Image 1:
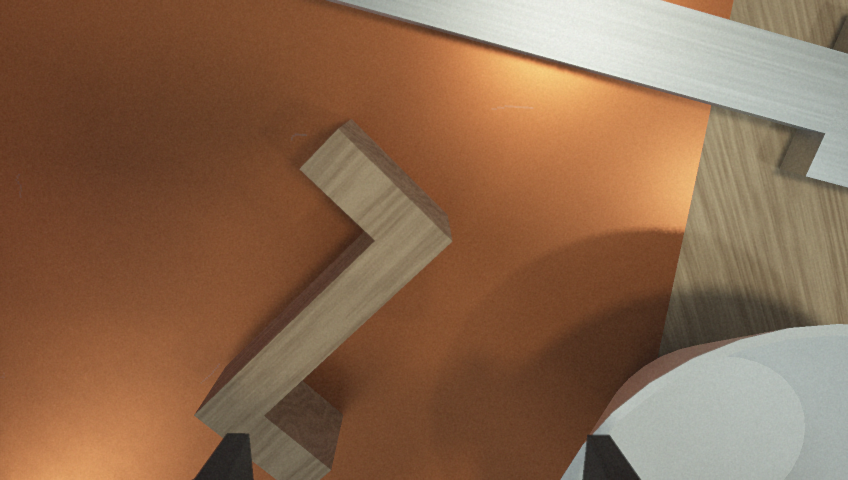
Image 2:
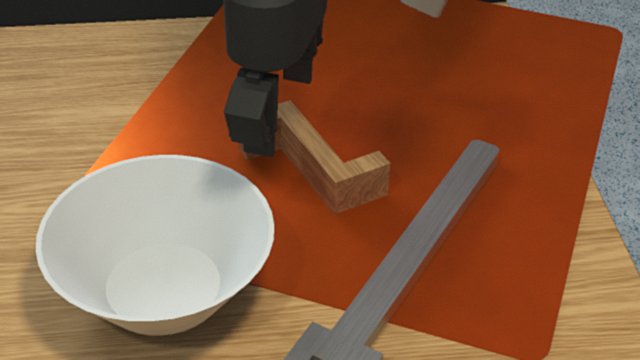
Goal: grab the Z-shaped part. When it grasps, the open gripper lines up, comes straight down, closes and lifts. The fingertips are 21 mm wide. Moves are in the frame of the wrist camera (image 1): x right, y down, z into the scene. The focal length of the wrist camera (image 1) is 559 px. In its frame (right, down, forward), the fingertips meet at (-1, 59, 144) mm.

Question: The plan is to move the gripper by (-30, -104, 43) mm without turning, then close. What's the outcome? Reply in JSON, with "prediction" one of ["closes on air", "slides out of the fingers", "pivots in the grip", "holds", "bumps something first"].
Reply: {"prediction": "slides out of the fingers"}

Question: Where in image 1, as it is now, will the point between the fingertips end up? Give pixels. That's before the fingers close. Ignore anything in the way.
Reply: (328, 104)
